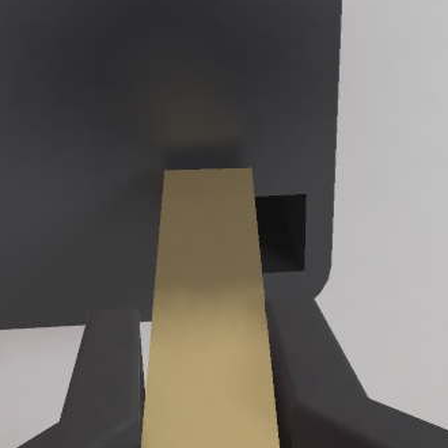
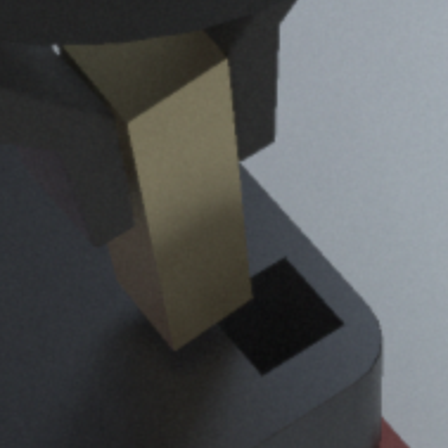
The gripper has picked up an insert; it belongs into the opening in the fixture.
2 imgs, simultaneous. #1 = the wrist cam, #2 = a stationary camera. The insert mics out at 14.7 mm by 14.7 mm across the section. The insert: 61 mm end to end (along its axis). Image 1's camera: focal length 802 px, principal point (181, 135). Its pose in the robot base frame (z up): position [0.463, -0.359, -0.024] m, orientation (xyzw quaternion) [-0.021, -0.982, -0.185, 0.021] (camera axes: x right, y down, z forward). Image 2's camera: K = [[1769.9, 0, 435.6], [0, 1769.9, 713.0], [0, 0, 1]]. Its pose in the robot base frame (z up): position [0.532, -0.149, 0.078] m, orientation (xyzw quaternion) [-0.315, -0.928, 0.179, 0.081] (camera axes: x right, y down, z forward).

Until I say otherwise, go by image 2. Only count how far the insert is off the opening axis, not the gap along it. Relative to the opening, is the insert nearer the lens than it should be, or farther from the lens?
Farther
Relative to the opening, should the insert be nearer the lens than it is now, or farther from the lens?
Nearer
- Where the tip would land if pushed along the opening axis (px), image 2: (187, 308)
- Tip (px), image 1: (209, 205)
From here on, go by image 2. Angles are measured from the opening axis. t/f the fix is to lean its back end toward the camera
false
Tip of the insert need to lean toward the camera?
Yes
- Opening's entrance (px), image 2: (273, 315)
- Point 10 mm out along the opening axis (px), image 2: (270, 276)
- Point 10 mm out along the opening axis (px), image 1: (270, 263)
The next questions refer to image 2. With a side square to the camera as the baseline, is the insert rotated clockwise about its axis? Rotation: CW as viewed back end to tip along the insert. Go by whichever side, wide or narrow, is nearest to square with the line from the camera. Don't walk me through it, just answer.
No
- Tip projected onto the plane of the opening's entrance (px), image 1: (207, 193)
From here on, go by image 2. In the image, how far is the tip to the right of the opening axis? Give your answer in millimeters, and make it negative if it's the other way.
-13.2
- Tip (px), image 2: (184, 289)
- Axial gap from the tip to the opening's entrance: 4.8 mm
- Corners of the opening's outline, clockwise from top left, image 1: (218, 198), (306, 193), (304, 270), (219, 275)
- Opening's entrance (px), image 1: (262, 235)
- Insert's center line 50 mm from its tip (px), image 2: (150, 100)
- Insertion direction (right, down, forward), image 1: [-0.05, -0.36, 0.93]
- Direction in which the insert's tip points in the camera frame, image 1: [0.03, -0.48, 0.88]
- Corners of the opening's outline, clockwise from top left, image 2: (201, 306), (285, 256), (345, 324), (262, 376)
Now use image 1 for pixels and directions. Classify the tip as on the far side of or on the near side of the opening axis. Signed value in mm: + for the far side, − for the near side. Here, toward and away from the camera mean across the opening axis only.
-10.9
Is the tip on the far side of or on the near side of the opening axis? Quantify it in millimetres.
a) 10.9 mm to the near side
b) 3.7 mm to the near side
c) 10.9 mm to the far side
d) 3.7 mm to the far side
a
